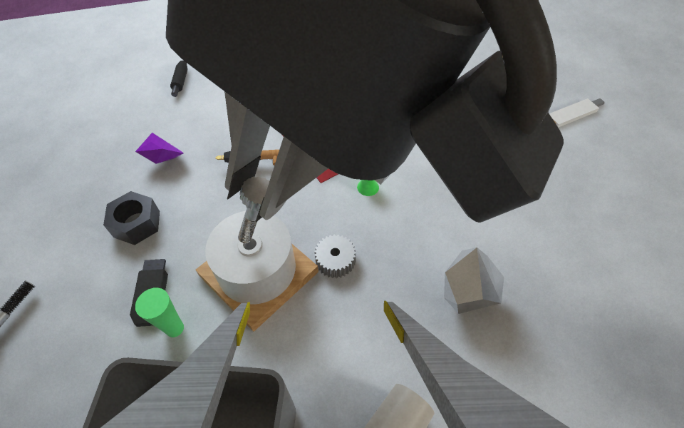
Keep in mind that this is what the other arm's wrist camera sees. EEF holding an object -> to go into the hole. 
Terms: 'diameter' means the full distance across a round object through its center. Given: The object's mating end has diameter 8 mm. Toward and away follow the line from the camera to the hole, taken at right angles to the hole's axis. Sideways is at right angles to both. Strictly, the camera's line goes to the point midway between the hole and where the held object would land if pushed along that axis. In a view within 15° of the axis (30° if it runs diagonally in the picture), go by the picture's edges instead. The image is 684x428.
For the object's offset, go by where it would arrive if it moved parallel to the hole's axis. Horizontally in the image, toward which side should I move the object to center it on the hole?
The right.

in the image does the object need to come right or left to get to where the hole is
right

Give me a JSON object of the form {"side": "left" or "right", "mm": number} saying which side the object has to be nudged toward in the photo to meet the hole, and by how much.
{"side": "right", "mm": 1.7}

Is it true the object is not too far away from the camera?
Yes

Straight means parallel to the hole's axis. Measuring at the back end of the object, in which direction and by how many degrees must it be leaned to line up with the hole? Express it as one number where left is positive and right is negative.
+21°

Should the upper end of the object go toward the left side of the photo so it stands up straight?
Yes
